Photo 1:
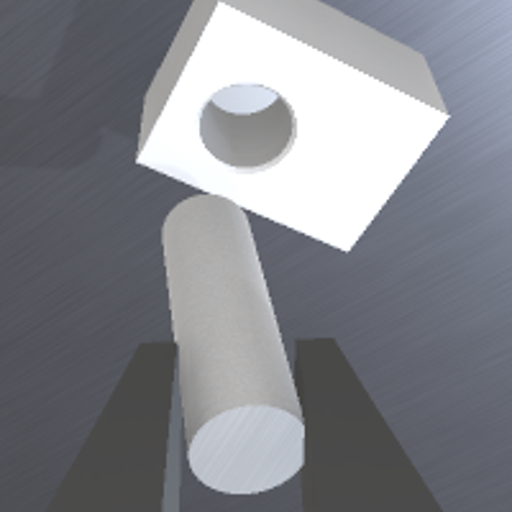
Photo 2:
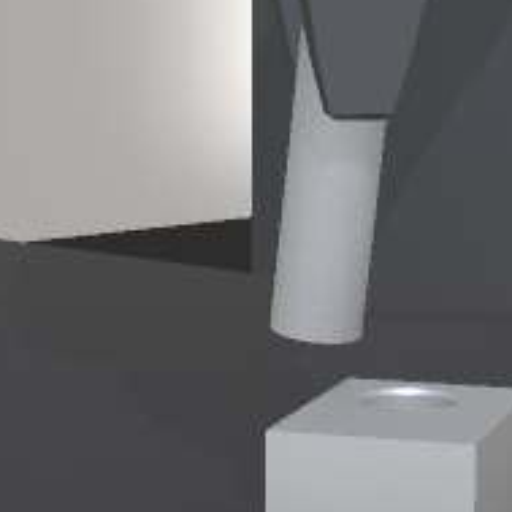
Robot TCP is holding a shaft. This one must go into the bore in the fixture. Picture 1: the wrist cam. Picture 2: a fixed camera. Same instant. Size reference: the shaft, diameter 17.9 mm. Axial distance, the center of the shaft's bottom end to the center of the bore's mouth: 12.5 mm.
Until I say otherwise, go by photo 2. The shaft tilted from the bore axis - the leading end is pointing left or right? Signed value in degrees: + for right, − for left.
-6.0
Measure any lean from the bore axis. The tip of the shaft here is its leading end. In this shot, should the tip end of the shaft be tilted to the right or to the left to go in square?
It should be tilted to the right.
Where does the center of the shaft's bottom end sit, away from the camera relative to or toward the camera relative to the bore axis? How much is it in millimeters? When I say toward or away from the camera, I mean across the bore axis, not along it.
4.9 mm away
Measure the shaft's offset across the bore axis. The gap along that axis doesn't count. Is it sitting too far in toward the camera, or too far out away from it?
Too far out away from it
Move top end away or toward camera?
away
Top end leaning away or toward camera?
toward
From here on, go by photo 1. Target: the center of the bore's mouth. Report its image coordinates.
x=245, y=130
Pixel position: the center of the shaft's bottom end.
x=205, y=232
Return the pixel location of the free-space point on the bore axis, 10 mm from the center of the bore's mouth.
x=247, y=155
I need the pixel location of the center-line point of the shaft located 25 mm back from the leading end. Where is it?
x=219, y=303
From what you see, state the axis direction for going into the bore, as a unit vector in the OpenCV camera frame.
[-0.01, -0.63, 0.78]
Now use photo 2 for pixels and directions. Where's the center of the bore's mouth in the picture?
x=408, y=398
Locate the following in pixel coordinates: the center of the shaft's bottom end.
x=315, y=330
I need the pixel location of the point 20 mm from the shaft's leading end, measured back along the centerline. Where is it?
x=326, y=231
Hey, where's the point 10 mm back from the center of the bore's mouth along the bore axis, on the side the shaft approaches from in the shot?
x=408, y=348
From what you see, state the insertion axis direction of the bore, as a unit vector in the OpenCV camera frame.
[-0.01, 0.99, 0.12]
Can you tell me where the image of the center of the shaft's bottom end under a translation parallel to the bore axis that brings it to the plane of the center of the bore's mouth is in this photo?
x=315, y=393
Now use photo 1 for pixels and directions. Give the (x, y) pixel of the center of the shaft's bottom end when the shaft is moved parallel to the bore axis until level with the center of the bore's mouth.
x=206, y=199
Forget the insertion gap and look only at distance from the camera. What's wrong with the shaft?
Too far from the camera.
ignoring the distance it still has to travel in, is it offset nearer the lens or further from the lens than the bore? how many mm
further from the lens, 16.7 mm
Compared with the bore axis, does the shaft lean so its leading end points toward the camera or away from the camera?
Away
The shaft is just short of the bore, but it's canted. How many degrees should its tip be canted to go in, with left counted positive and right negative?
-6.6°
